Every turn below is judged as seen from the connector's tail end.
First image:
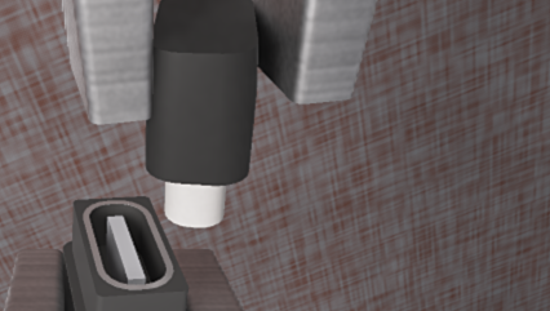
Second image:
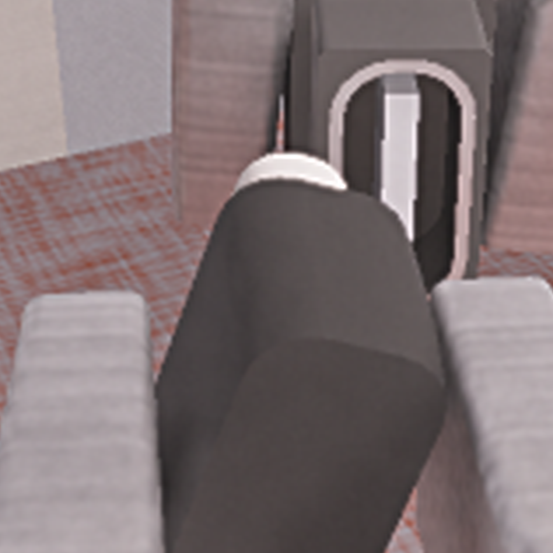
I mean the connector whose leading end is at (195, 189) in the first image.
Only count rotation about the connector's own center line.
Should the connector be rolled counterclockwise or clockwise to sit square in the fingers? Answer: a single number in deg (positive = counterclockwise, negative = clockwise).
18
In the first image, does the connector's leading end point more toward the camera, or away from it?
Away
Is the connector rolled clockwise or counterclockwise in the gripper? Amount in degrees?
Clockwise, 18°
